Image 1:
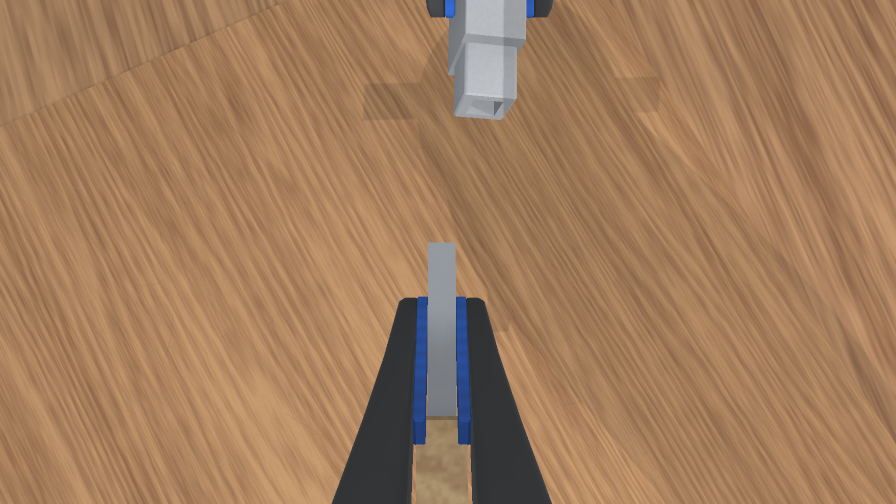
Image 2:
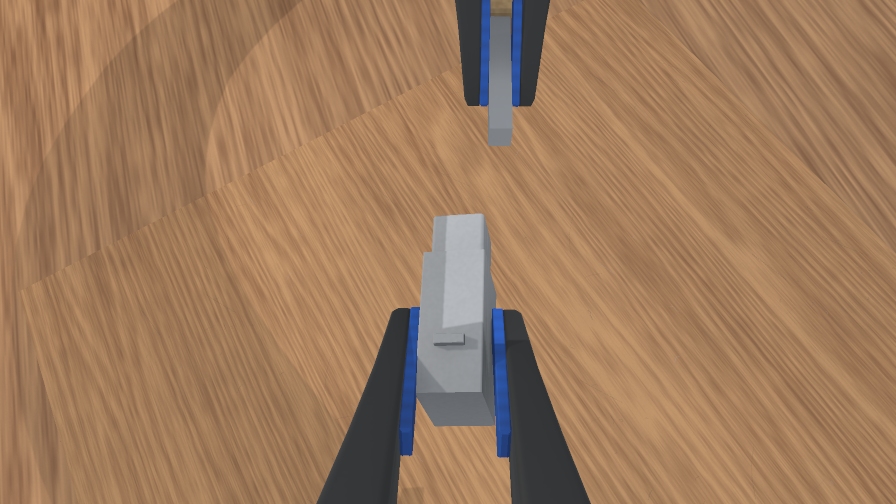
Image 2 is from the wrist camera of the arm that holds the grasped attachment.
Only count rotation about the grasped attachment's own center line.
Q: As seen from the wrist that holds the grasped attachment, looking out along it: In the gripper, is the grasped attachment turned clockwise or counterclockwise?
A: counterclockwise

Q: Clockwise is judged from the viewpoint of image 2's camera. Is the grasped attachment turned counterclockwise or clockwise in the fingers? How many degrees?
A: 10° counterclockwise

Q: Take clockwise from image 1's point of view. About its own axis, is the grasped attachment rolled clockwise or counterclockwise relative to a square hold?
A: clockwise

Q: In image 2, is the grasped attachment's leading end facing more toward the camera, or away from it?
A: away

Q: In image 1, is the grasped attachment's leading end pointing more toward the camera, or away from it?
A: toward
